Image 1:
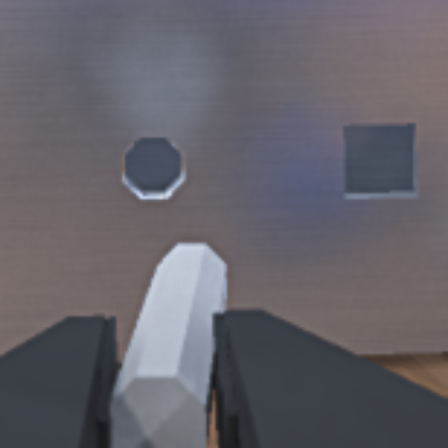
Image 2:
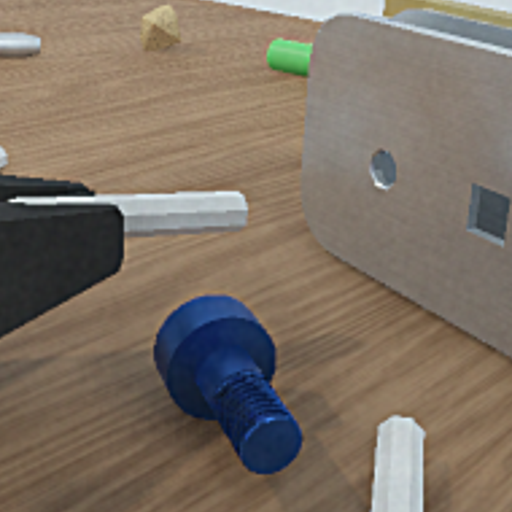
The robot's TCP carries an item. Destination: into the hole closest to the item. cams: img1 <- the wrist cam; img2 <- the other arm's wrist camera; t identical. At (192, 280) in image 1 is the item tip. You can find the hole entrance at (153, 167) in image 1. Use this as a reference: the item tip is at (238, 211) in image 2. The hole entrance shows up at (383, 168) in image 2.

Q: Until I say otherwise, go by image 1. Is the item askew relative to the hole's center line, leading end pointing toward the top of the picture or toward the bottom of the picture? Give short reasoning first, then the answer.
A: Leading end at (192, 280)
30 mm back along its center line: (170, 369)
If it were straight, that would be at (204, 402)
The difference has a component of 31.5 px toward the top of the picture
At about 12.43 px/mm, that's 31.5 / 12.43 = 2.5 mm
Its tail end leans asin(2.5 / 30) = 5° that way, so its leading end points toward the bottom of the picture
=> down
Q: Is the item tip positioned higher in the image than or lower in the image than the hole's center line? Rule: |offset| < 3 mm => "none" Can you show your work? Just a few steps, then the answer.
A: Leading end at (192, 280), hole at (153, 167)
Gap along the axis ≈ 39.2 mm
Pushed straight in, it lands at (182, 182)
Its miss has a component of 15.4 px toward the bottom of the picture
Scale that way ≈ 7.57 px/mm
Offset = 15.4 / 7.57 = 2.0 mm
=> none
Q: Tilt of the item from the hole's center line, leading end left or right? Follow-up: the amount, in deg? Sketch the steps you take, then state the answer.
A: Leading end at (192, 280)
30 mm back along its center line: (170, 369)
If it were straight, that would be at (204, 402)
The difference has a component of 33.3 px left
At about 12.21 px/mm, that's 33.3 / 12.21 = 2.7 mm
Its tail end leans asin(2.7 / 30) = 5° that way, so its leading end points right
=> right, 5 degrees
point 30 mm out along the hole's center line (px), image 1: (154, 234)
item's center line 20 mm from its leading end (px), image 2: (140, 215)
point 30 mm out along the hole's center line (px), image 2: (267, 188)
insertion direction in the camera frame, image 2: [0.83, -0.14, 0.55]
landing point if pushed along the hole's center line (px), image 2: (394, 183)
